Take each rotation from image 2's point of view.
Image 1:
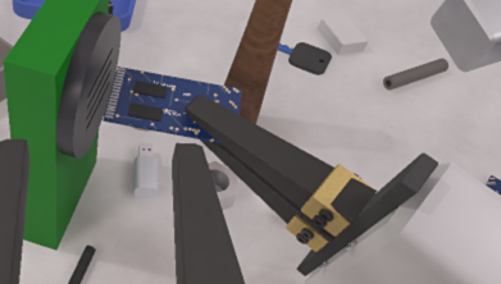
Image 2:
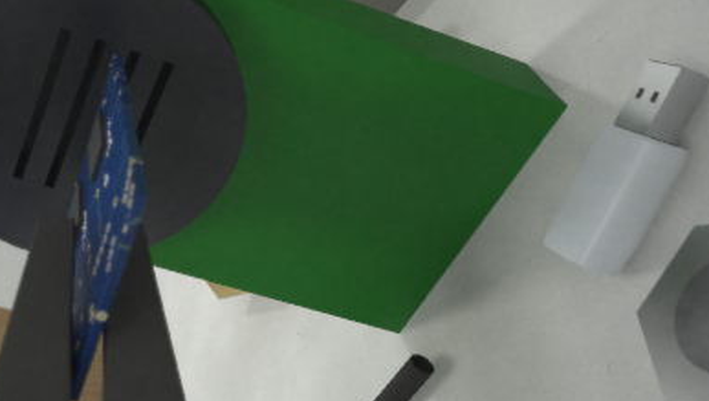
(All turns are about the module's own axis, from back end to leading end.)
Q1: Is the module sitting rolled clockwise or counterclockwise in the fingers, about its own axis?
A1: clockwise
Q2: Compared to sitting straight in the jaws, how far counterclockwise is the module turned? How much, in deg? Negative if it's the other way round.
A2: -14
